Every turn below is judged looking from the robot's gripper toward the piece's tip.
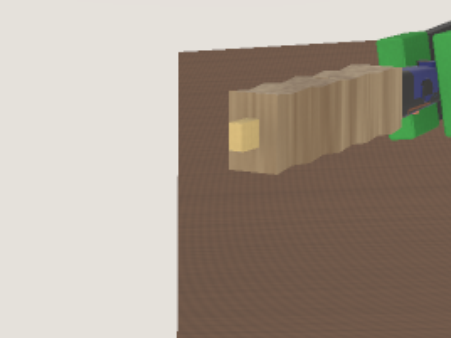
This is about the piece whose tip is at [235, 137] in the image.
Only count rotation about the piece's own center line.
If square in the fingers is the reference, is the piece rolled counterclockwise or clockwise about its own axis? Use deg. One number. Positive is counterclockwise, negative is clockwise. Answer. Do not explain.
8.0
